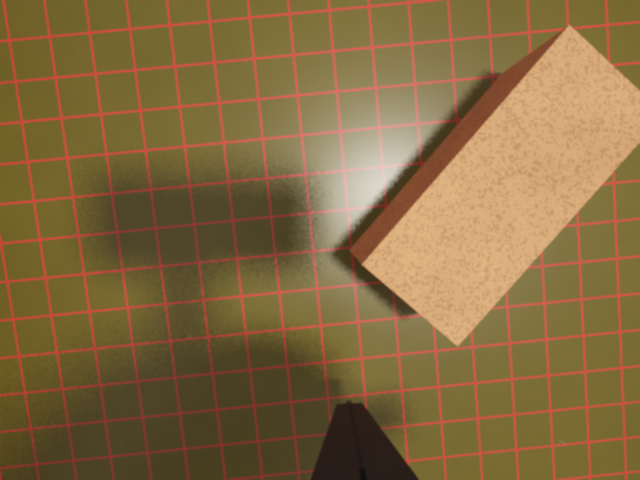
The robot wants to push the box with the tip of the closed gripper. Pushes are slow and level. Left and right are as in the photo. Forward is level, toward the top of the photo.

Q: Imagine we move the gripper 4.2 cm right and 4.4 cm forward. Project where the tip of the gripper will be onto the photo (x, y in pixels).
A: [478, 281]

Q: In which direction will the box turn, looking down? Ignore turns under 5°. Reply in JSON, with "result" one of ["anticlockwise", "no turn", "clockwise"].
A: {"result": "anticlockwise"}

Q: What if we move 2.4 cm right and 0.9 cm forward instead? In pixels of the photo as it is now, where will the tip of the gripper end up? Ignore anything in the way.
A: [422, 385]

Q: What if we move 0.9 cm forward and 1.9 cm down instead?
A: [344, 365]

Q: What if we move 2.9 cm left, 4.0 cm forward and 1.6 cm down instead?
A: [265, 285]
